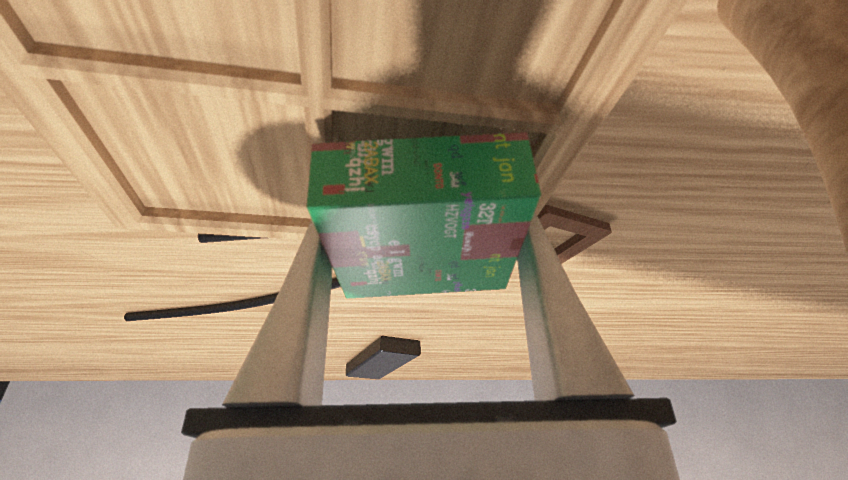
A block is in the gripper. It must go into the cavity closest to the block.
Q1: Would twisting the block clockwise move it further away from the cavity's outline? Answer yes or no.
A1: No

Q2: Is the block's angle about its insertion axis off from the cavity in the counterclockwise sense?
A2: Yes.

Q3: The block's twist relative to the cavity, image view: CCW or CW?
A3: CCW

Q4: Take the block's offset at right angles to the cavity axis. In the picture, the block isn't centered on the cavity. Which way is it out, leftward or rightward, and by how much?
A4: Leftward, 1.4 mm

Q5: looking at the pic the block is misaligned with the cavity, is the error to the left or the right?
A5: to the left

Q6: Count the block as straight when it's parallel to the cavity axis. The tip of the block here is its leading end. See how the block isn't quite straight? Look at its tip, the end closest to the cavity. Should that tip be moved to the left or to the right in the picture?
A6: Right

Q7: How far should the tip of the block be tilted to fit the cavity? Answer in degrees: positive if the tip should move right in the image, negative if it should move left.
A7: +2.3°

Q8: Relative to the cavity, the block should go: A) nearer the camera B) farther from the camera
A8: B
